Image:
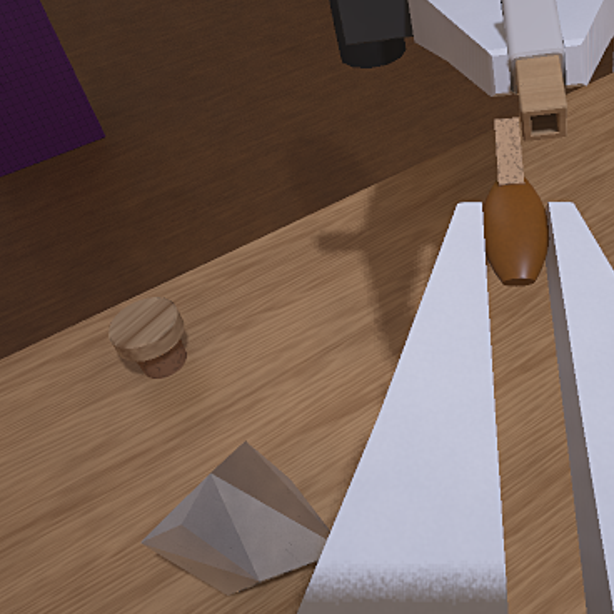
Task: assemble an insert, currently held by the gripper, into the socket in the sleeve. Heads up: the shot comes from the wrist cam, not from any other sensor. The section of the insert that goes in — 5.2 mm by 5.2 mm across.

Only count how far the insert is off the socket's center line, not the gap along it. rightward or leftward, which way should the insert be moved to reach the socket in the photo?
rightward
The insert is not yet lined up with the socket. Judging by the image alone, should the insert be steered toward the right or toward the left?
Toward the right
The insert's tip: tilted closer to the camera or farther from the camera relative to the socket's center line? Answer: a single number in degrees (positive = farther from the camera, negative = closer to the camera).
0.0
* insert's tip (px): (506, 126)
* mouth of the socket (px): (544, 124)
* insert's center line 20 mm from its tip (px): (512, 198)
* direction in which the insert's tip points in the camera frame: [0.00, -0.82, 0.57]
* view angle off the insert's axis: 46.5 degrees
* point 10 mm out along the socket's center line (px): (549, 159)
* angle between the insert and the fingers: 6.0 degrees
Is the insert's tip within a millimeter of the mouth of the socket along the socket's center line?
yes
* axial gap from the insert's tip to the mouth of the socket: 0 mm
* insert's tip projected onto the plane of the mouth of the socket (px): (506, 125)
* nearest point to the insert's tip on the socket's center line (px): (544, 125)
